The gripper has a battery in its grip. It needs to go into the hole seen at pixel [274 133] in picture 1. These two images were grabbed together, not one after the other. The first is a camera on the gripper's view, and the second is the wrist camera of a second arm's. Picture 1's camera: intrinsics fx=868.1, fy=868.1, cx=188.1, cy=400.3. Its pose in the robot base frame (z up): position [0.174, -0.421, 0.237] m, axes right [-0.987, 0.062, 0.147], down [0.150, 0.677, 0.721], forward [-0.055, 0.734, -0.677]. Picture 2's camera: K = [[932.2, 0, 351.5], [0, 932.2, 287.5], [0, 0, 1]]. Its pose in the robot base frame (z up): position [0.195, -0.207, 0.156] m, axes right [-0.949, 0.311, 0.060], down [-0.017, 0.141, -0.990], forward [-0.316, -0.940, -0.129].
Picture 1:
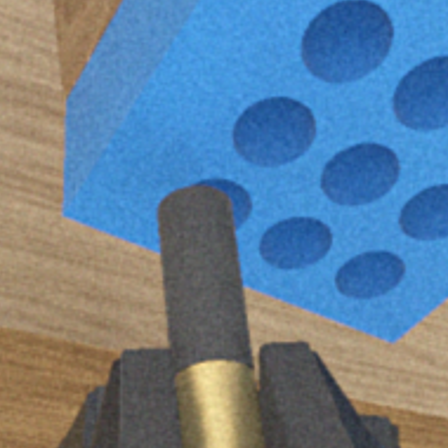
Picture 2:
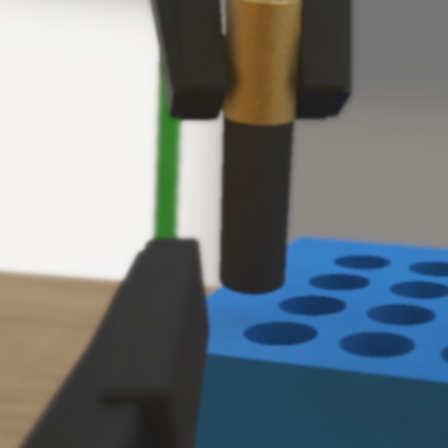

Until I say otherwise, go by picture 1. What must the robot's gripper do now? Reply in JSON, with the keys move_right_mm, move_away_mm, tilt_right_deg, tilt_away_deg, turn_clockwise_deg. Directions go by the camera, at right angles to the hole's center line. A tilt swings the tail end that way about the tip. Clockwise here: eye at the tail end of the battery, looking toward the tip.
{"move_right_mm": 12.3, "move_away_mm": -4.9, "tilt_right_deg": 0, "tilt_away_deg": -10, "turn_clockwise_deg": 0}
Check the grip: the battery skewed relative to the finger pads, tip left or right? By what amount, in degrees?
1.5 degrees left
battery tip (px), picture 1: (194, 207)
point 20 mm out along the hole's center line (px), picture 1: (293, 236)
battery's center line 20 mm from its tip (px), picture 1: (208, 333)
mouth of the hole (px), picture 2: (312, 305)
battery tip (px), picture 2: (251, 281)
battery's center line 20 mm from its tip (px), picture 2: (256, 160)
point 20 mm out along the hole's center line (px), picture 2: (313, 188)
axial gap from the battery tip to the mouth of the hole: 6.7 mm
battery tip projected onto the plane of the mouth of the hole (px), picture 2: (252, 321)
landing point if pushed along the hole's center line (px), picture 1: (190, 175)
